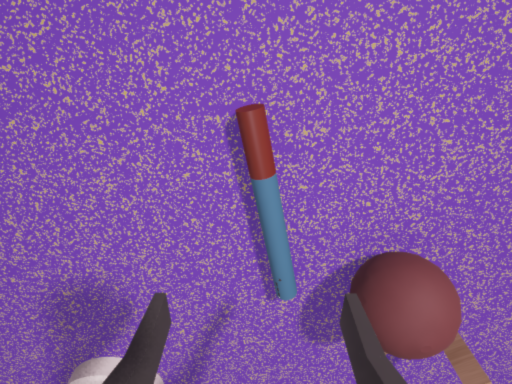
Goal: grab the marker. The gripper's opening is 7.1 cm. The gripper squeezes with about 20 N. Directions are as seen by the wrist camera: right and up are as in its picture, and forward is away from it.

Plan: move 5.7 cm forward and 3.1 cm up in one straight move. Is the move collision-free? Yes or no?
Yes
